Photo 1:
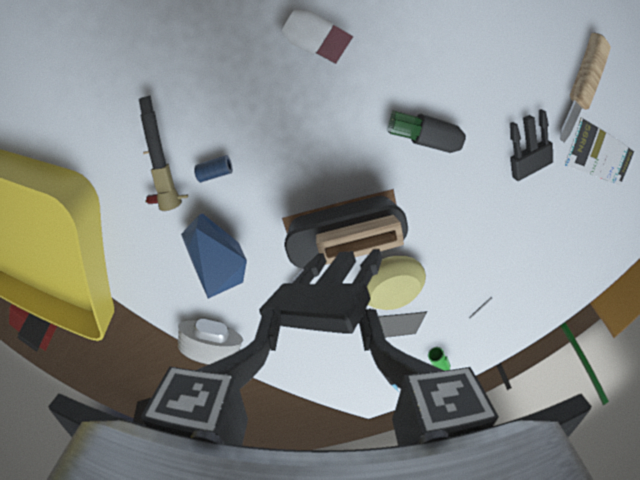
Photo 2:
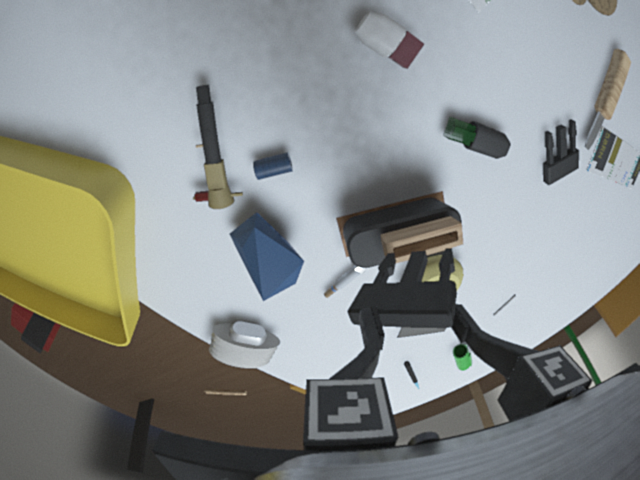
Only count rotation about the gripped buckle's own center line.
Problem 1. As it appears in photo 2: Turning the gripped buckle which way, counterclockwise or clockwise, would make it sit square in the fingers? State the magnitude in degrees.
23 degrees clockwise
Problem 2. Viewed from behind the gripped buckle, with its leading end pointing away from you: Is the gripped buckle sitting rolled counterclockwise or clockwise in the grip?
counterclockwise
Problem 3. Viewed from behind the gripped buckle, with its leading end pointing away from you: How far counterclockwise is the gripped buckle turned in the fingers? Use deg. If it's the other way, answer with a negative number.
23
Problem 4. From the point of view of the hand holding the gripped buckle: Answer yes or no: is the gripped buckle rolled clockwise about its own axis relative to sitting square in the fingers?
no
